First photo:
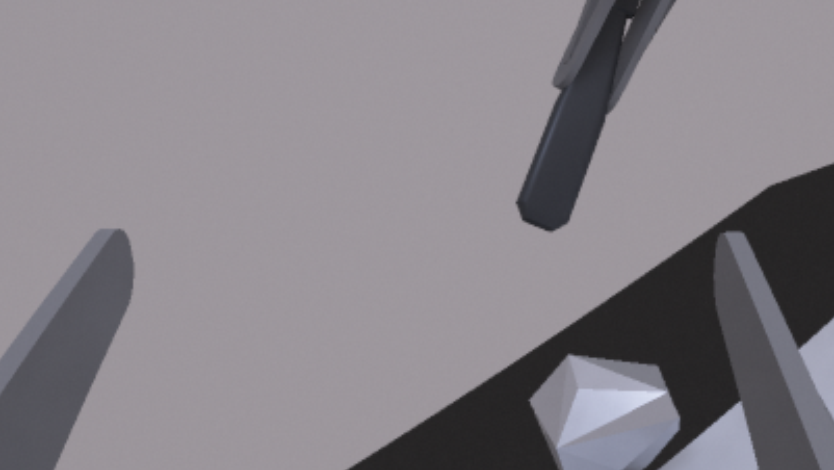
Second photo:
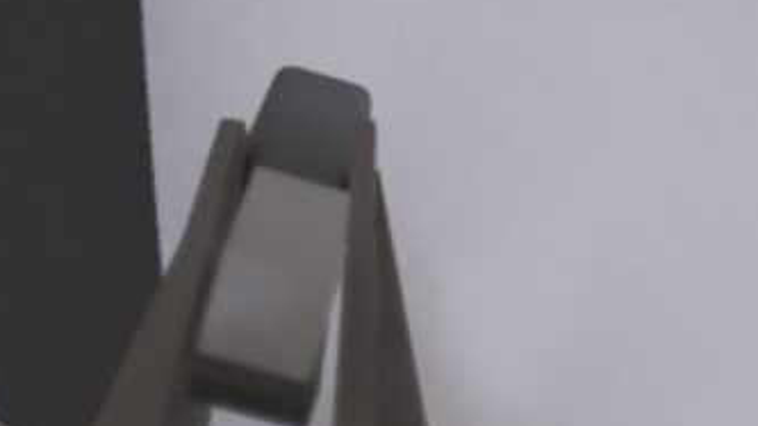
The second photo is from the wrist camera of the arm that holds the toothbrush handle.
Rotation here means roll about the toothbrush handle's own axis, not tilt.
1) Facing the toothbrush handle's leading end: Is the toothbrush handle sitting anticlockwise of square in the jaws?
yes

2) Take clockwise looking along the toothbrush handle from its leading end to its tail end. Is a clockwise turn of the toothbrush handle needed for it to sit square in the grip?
yes

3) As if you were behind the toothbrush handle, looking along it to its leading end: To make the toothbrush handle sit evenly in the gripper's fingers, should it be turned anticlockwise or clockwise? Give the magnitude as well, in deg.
anticlockwise, 17°

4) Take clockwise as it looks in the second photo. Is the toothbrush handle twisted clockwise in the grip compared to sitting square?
yes
